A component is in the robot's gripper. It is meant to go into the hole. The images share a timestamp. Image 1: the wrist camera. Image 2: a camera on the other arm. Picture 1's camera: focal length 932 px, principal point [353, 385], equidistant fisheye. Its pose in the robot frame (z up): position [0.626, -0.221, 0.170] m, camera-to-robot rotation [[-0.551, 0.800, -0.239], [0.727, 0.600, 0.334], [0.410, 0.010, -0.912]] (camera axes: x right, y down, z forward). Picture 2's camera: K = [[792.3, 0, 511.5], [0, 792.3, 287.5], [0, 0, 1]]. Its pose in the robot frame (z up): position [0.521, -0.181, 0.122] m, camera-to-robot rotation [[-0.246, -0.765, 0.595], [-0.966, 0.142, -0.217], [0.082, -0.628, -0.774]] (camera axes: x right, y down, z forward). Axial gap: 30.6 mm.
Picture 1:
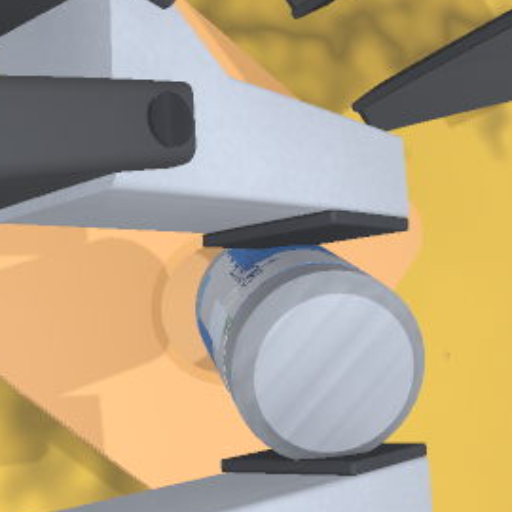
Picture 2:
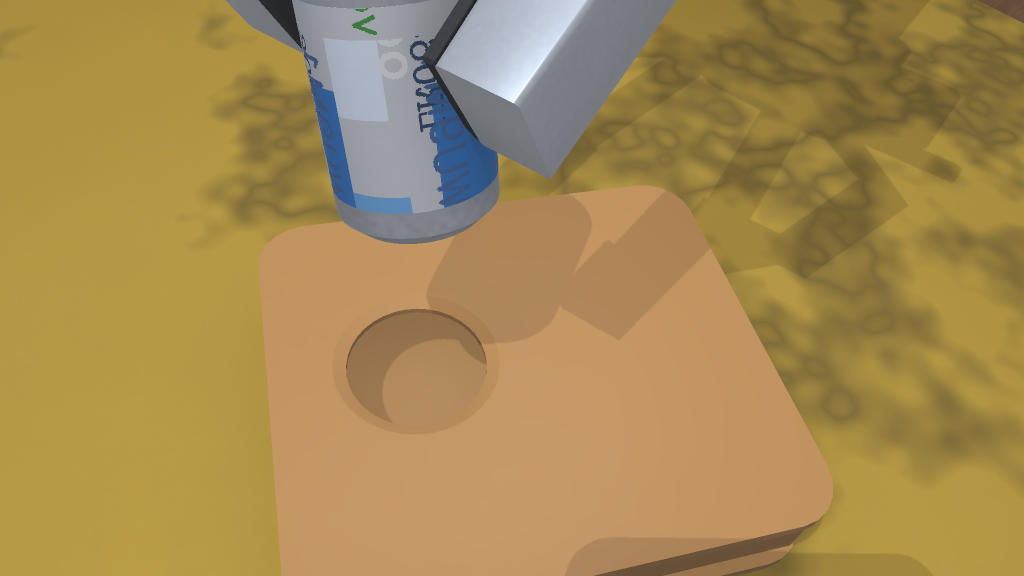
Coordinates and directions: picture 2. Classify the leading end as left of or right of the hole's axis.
right

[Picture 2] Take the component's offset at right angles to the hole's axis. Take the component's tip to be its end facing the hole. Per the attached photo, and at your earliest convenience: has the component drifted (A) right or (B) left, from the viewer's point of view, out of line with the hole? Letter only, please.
A

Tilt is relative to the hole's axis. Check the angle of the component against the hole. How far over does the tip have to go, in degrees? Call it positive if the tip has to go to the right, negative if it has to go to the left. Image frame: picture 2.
-6°

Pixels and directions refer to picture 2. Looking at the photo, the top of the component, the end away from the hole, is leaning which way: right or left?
left

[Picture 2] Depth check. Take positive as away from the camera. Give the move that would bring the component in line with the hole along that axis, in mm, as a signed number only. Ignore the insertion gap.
-3

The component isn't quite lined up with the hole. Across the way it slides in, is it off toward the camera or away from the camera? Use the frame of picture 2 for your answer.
away

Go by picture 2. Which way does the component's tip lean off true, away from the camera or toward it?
Toward
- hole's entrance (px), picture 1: [225, 308]
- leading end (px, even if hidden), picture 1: [268, 303]
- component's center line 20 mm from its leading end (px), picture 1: [300, 337]
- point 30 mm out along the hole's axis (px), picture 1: [286, 293]
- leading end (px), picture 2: [420, 209]
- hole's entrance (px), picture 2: [417, 360]
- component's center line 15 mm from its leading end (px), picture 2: [405, 99]
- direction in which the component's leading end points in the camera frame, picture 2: [0.06, 0.82, 0.58]
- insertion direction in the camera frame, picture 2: [-0.08, 0.63, 0.77]
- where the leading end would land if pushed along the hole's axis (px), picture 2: [422, 344]
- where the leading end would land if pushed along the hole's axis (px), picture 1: [209, 316]

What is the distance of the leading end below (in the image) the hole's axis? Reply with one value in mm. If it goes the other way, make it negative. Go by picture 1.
1

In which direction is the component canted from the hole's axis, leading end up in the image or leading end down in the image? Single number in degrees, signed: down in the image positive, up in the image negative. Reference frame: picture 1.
-14

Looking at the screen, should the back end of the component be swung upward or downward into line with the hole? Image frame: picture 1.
upward

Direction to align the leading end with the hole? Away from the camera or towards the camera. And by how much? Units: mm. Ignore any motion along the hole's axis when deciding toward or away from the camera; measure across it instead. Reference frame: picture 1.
3 mm away
